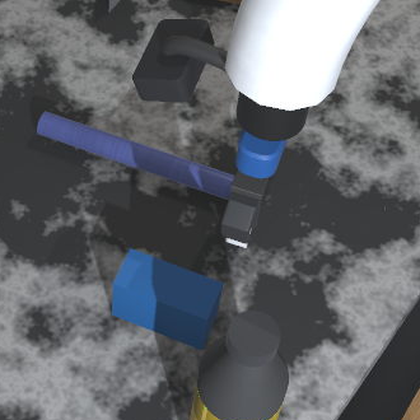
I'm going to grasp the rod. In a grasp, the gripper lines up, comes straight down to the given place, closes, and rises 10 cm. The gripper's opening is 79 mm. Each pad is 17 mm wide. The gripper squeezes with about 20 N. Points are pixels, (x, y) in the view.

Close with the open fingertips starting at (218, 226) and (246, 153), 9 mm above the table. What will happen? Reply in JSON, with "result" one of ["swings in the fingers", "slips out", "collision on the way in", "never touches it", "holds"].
{"result": "holds"}
